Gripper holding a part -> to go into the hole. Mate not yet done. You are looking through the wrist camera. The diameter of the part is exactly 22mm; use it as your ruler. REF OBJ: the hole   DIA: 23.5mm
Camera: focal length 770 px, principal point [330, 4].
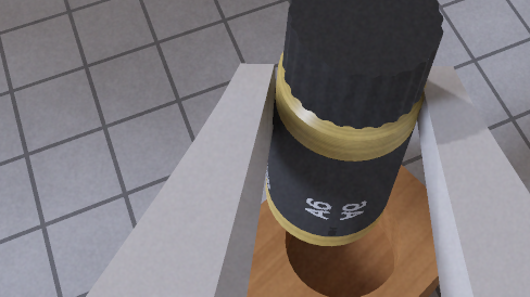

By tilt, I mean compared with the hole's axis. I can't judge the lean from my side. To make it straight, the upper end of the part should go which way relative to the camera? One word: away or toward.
toward

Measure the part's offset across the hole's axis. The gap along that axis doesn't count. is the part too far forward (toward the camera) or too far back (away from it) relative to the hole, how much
too far back, 1.1 mm

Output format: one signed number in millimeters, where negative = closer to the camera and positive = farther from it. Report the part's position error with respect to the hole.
1.1

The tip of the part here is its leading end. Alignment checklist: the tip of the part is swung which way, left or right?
left

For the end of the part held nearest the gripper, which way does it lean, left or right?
right

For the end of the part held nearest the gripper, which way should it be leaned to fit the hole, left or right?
left

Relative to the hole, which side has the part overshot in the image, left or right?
Left

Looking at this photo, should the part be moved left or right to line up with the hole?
It should be moved right.

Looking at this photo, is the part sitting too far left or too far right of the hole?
It's sitting too far left.
